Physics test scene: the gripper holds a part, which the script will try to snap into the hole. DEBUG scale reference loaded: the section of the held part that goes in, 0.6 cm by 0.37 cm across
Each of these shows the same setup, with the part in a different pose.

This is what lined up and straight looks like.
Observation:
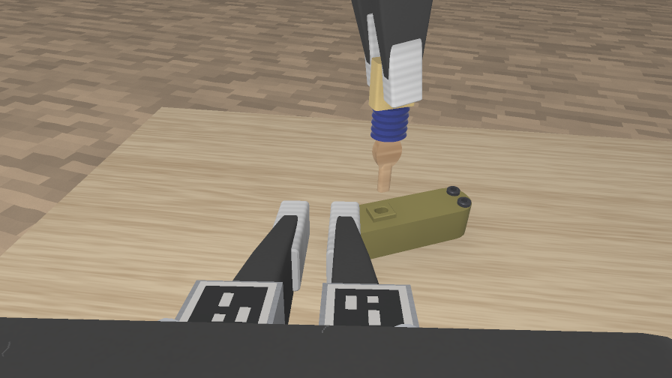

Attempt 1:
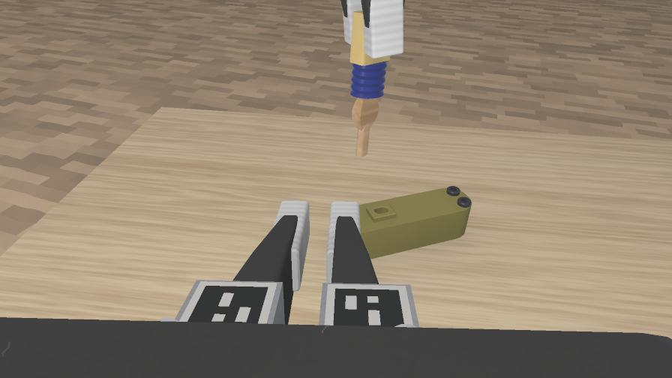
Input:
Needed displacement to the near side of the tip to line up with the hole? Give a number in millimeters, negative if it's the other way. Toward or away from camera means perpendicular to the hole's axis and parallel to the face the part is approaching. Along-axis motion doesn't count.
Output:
+5.9
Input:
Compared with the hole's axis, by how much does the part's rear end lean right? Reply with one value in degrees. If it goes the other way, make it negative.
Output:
+2
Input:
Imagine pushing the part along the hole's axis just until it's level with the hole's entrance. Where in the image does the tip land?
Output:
[358, 200]
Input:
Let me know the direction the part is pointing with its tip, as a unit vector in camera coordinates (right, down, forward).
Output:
[-0.05, 0.86, 0.50]

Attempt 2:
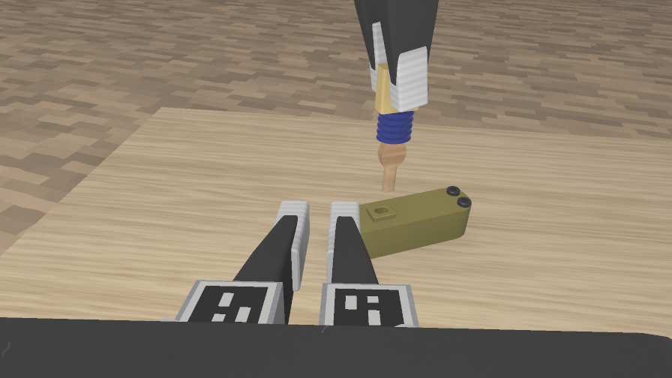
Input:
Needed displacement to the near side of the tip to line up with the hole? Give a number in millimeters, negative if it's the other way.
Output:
+6.8
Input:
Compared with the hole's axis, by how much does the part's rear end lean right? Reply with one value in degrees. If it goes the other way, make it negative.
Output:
0
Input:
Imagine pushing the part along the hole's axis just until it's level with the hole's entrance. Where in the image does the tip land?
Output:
[386, 202]
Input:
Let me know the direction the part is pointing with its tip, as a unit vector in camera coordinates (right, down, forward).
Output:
[-0.02, 0.82, 0.57]
